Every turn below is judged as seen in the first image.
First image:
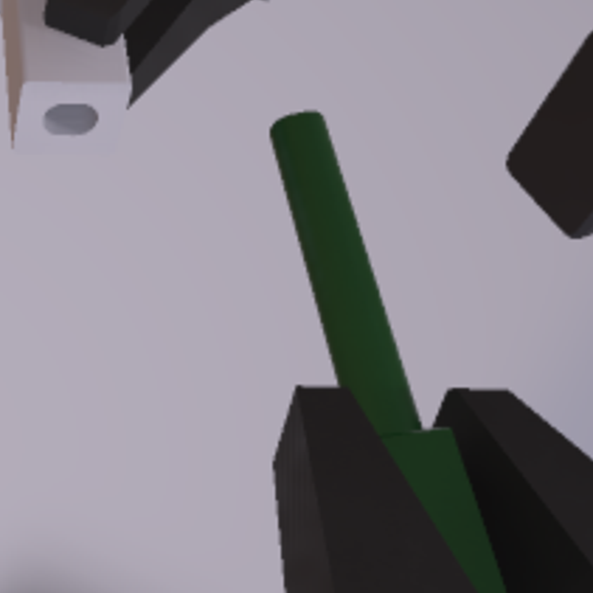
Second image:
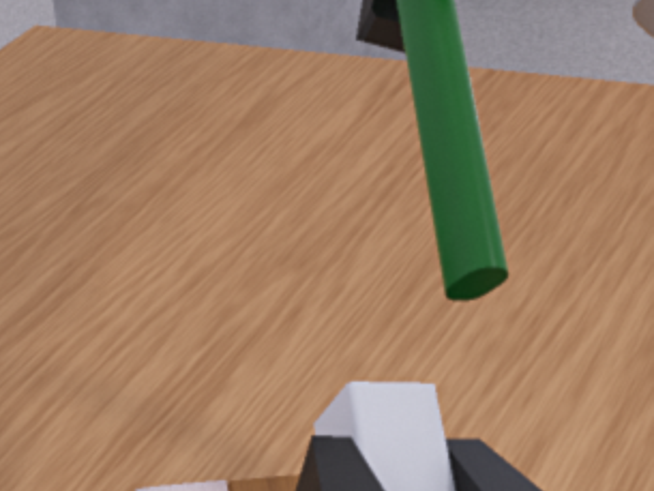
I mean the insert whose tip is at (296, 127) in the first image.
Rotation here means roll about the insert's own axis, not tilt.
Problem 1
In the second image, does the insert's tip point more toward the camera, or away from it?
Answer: Toward

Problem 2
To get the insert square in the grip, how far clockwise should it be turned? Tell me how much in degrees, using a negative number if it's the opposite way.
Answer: 17
